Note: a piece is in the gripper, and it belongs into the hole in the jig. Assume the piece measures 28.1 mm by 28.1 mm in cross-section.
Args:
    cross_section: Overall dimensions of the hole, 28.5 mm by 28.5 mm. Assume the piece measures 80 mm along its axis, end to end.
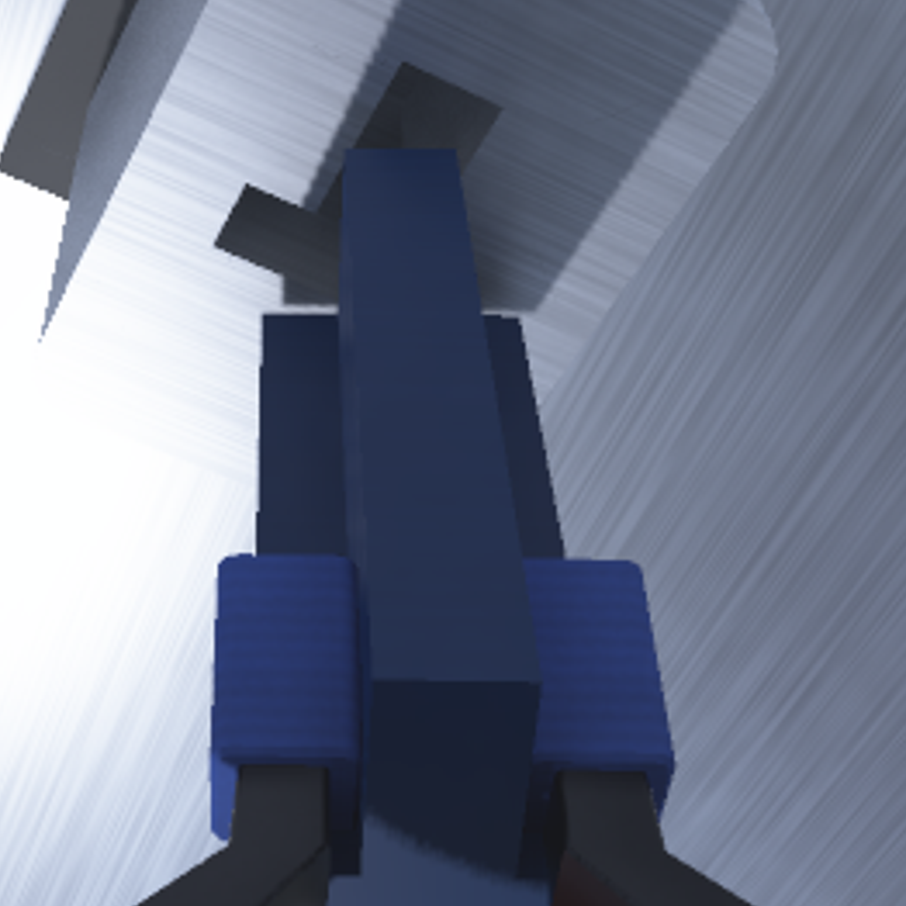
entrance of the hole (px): (387, 194)
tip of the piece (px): (393, 268)
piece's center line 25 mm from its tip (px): (404, 398)
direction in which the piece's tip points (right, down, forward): [0.03, -0.60, 0.80]
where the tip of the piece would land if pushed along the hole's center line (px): (391, 242)
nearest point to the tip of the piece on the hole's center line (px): (389, 219)
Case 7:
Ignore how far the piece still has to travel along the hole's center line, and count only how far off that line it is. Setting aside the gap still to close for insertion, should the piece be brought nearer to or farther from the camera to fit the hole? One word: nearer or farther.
nearer
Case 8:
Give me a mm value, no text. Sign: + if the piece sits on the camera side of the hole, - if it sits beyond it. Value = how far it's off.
-5.9
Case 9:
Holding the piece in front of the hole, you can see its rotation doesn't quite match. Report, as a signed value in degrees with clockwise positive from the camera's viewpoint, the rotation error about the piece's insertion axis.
-25 degrees
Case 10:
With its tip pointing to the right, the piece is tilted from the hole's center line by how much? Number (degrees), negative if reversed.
-1
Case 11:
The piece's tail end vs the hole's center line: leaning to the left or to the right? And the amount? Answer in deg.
1° right
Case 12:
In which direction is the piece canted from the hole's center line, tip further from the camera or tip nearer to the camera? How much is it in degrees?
2° further
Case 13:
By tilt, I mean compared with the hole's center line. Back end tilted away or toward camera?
toward
